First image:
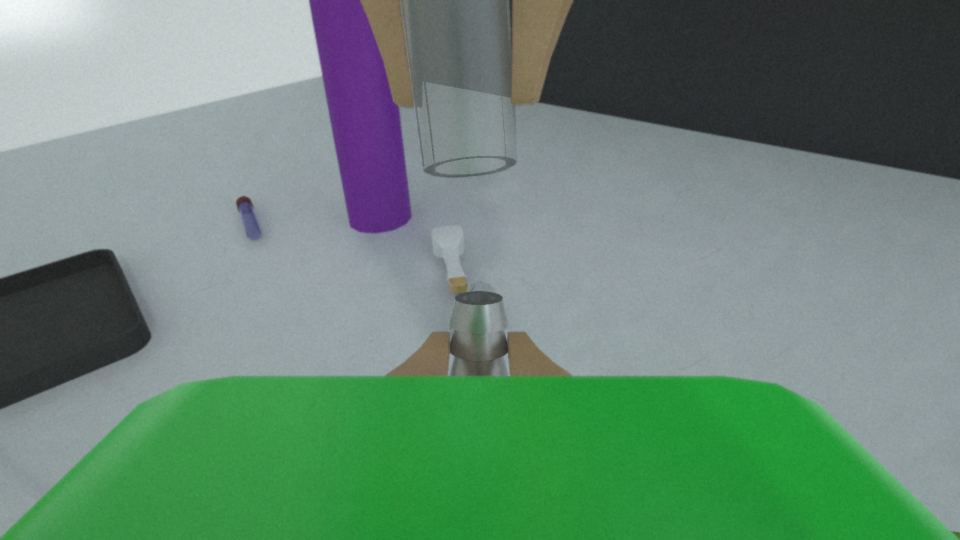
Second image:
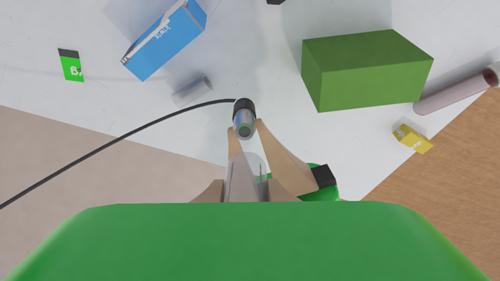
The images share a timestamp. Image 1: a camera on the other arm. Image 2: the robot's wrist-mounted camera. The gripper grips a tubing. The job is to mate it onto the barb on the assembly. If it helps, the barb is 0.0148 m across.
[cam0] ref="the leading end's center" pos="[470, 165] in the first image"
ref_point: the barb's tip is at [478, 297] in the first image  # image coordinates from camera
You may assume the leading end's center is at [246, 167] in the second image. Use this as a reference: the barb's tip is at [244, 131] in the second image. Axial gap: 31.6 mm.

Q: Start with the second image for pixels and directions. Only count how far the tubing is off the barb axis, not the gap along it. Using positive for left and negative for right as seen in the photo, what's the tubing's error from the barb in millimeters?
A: -0.7 mm
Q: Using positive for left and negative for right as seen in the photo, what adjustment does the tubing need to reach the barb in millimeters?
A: +0.7 mm
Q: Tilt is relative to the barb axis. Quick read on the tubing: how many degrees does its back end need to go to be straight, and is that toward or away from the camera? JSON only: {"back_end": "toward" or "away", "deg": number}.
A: {"back_end": "toward", "deg": 10.6}
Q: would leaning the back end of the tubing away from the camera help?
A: no
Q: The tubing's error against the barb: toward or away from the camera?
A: Away
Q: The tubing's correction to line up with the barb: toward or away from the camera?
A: Toward
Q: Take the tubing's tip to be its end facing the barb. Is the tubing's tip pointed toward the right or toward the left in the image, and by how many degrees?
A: Toward the right, 1.9°
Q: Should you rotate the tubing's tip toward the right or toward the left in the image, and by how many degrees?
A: Toward the left, 1.9°
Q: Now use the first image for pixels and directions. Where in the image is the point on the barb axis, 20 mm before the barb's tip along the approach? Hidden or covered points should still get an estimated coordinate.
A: [478, 215]
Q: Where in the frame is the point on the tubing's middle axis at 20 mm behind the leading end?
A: [460, 64]
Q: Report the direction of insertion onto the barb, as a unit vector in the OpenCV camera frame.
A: [0.00, 0.97, 0.24]
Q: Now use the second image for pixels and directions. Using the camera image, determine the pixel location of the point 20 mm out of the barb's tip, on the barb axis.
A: [244, 144]
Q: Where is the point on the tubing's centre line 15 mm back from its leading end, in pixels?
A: [245, 187]
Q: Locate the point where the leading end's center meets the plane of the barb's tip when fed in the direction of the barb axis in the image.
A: [245, 144]
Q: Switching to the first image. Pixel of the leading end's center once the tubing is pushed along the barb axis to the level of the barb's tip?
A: [470, 308]
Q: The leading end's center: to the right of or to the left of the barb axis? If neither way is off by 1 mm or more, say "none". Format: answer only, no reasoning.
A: Left
